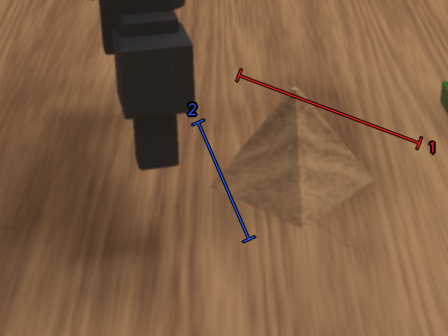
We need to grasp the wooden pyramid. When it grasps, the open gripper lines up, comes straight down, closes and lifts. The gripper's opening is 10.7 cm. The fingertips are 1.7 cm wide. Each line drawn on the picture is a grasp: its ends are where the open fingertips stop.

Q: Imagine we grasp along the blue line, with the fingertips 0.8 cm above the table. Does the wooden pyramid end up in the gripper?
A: No
